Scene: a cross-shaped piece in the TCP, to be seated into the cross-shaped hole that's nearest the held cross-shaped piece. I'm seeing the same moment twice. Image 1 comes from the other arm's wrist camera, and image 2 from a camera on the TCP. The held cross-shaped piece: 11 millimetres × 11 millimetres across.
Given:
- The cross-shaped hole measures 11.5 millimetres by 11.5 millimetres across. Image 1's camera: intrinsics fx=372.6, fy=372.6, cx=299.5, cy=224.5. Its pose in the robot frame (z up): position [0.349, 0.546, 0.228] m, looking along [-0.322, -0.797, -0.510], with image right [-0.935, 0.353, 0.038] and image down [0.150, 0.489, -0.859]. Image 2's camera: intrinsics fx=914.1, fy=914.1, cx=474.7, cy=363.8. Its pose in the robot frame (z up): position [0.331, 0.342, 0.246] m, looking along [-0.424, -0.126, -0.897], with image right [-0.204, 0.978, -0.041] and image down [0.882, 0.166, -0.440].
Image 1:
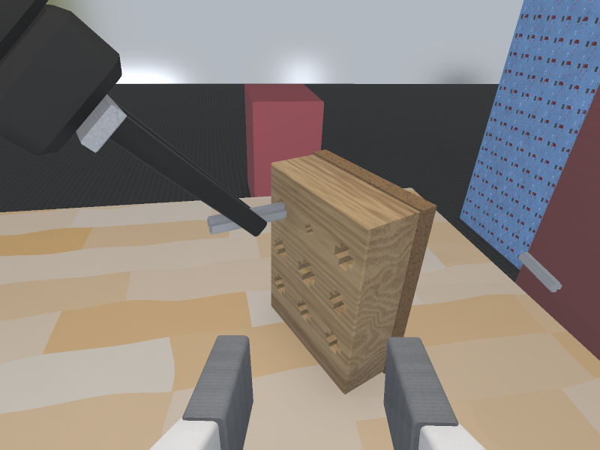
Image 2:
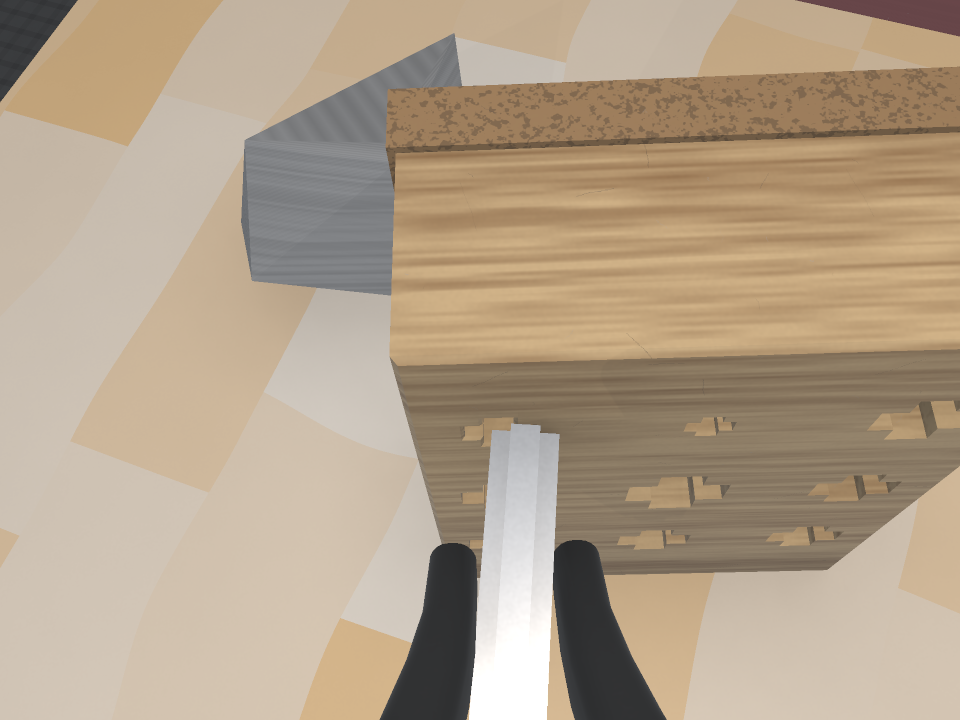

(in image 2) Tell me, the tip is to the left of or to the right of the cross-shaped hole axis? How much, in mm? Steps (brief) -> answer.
Tip at (525, 437), cross-shaped hole at (498, 432)
Gap along the axis ≈ 0.7 mm
Pushed straight in, it lands at (525, 433)
Its miss has a component of 26.6 px right
Scale that way ≈ 6.05 px/mm
Offset = 26.6 / 6.05 = 4.4 mm
Answer: 4.4 mm right
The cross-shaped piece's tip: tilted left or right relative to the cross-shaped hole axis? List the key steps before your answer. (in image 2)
Tip at (525, 437)
30 mm back along its center line: (514, 622)
If it were straight, that would be at (533, 622)
The difference has a component of 19.0 px left
At about 6.63 px/mm, that's 19.0 / 6.63 = 2.9 mm
Its rear end leans asin(2.9 / 30) = 6° that way, so its tip points right
Answer: Right
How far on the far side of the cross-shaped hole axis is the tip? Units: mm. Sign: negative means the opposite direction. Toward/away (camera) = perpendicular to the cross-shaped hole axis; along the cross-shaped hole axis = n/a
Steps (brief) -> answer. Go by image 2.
Image 2: tip at (525, 437), cross-shaped hole at (498, 432)
Image 1: tip at (283, 210), cross-shaped hole at (280, 206)
Let g be the gap along the axis, d the offset away from image 2's camera, and s the offset to the right in image 2
s ≈ 4.4 mm
In image 2 it looks 0.9 mm out along the axis: 0.93 g + 0.37 d - 0.01 s = 0.9
In image 1 it looks 2.9 mm across the axis (down is positive): 0.85 d + 0.52 s = 2.9
Solving: g = 0.7 mm, d = 0.7 mm
Answer: +0.7
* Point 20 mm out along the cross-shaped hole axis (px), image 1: (255, 213)
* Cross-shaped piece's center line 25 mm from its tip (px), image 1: (248, 217)
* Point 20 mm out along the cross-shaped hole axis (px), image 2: (501, 552)
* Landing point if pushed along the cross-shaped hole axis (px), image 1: (284, 210)
